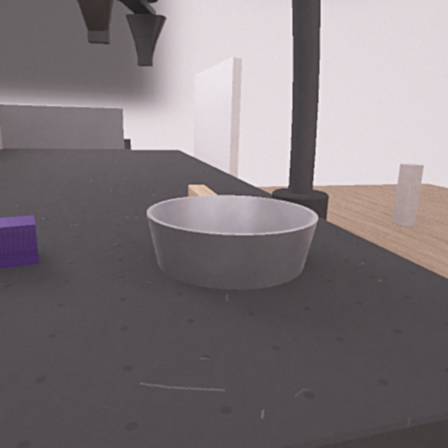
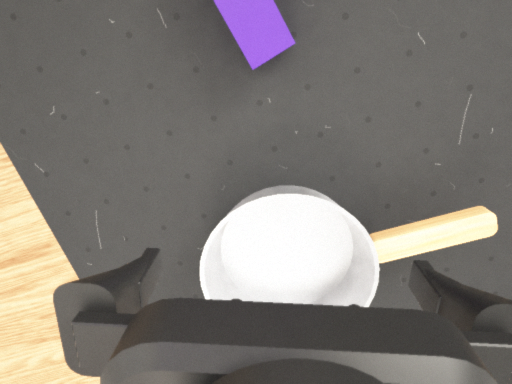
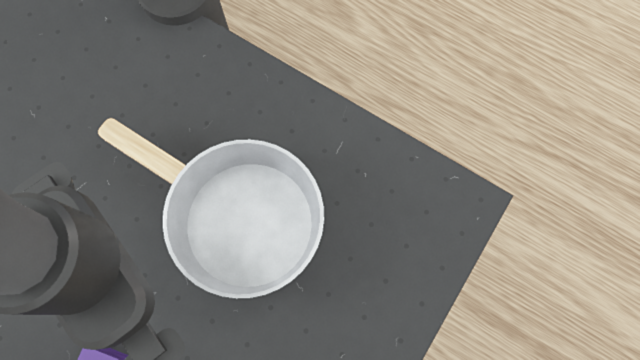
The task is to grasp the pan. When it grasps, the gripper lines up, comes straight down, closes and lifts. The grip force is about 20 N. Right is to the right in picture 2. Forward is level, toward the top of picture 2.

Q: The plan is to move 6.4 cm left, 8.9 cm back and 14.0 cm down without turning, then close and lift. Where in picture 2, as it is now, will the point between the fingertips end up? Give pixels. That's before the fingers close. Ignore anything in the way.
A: (205, 266)

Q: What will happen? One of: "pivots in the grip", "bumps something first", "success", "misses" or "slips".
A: pivots in the grip

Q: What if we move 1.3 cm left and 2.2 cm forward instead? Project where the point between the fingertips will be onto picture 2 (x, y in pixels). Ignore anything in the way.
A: (254, 220)

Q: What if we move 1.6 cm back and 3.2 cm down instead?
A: (281, 259)
